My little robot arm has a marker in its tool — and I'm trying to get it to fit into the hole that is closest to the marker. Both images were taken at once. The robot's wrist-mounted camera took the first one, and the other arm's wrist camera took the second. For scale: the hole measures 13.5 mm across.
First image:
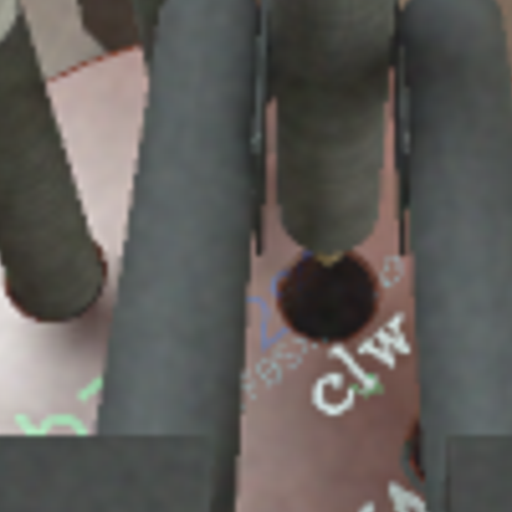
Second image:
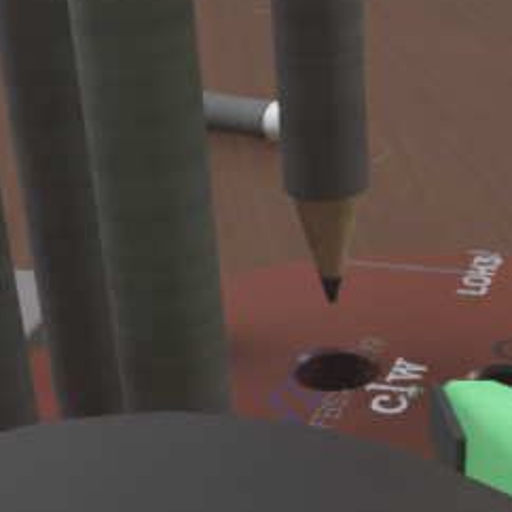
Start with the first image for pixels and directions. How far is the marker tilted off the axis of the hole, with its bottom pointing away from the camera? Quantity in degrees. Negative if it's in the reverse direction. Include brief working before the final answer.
Bottom at (328, 263)
50 mm back along its center line: (330, 98)
If it were straight, that would be at (327, 97)
The difference has a component of 0.6 px towards the camera
At about 7.98 px/mm, that's 0.6 / 7.98 = 0.1 mm
Its top leans asin(0.1 / 50) = 0° that way
So: 0

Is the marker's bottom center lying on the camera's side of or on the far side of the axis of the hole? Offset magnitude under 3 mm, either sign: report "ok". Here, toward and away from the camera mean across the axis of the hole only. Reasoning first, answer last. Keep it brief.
The first image: bottom at (328, 263), hole at (328, 294)
The second image: bottom at (332, 301), hole at (336, 368)
Let g be the gap along the axis, d the offset away from the first image's camera, and s the offset to the right in the first image
s ≈ 0.0 mm
In the first image it looks 4.2 mm out along the axis: 0.35 g + 0.94 d = 4.2
In the second image it looks 10.6 mm out along the axis: 0.88 g + 0.42 d + 0.24 s = 10.6
Solving: g = 12.1 mm, d = 0.0 mm
So: ok
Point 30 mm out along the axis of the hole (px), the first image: (327, 210)
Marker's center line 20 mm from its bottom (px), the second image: (325, 181)
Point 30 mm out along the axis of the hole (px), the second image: (325, 194)
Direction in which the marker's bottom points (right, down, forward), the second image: [0.08, 0.90, 0.44]
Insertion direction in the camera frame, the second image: [0.08, 0.89, 0.44]
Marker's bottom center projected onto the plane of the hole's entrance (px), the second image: (336, 368)
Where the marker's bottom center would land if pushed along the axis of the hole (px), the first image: (328, 294)
